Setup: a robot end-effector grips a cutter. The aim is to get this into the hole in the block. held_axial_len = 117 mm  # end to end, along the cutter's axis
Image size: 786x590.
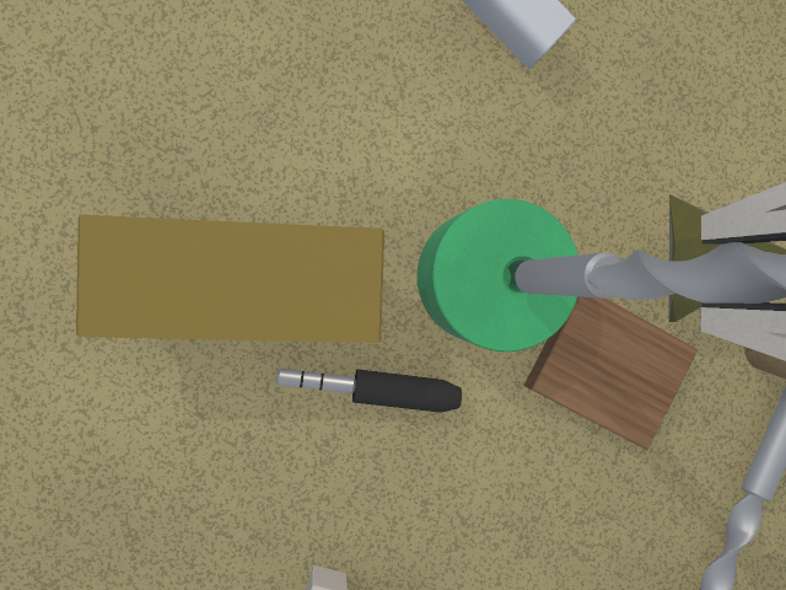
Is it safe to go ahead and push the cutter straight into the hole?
Yes. It's lined up and straight, so push it straight in.
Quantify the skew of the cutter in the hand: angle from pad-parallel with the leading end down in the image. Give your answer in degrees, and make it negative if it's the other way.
0
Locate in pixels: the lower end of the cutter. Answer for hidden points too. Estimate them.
(530, 276)
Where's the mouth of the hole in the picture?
(522, 276)
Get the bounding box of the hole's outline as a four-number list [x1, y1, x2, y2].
[506, 259, 538, 293]
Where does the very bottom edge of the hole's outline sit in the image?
(522, 293)
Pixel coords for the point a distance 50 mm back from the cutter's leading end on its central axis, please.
(603, 275)
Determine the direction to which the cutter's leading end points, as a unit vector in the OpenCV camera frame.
[-0.13, -0.03, 0.99]
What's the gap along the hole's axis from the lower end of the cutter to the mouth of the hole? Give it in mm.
7.2 mm
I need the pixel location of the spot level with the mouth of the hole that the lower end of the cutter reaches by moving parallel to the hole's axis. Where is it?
(522, 277)
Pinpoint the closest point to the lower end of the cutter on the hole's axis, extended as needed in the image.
(530, 276)
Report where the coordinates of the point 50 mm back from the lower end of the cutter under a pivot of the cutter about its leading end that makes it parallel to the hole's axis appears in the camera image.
(603, 275)
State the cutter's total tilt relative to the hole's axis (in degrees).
0 deg
